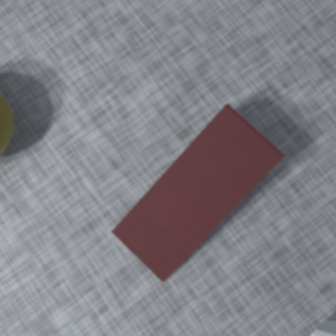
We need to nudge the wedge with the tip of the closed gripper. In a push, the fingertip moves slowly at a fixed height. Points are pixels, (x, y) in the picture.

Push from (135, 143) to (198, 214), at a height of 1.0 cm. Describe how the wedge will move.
It slides, and turns counterclockwise by about 45° (seen from above).
